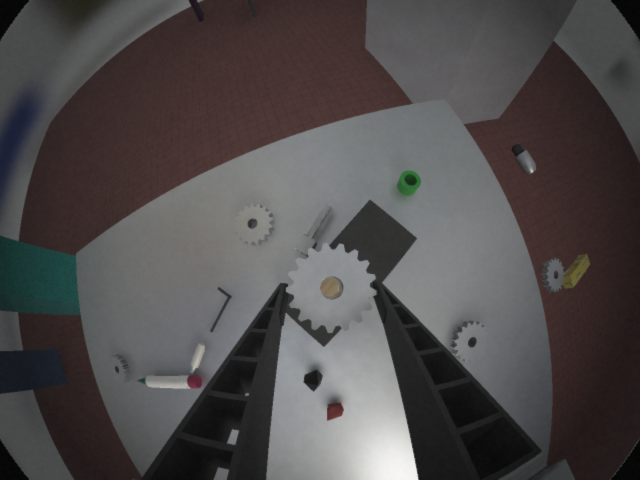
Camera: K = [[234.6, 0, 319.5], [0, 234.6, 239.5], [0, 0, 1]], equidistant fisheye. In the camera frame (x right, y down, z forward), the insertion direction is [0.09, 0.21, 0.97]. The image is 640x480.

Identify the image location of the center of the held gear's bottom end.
x=330, y=288
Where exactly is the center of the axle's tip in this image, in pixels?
x=329, y=287
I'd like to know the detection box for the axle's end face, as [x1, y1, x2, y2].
[320, 278, 338, 296]
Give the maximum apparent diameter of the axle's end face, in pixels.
18 px
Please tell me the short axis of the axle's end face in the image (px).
18 px
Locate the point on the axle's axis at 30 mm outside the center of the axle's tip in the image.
x=325, y=286
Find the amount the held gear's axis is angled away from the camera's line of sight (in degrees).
3°
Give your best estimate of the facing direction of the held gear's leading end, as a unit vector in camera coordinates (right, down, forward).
[-0.01, 0.22, 0.98]
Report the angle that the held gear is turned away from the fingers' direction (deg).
35°
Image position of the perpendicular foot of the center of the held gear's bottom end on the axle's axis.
x=328, y=287
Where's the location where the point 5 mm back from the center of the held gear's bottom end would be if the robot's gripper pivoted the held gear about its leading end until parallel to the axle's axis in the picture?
x=330, y=288
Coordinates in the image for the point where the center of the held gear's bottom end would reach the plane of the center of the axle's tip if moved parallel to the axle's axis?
x=331, y=288
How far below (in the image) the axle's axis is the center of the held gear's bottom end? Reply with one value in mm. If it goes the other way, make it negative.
0.5
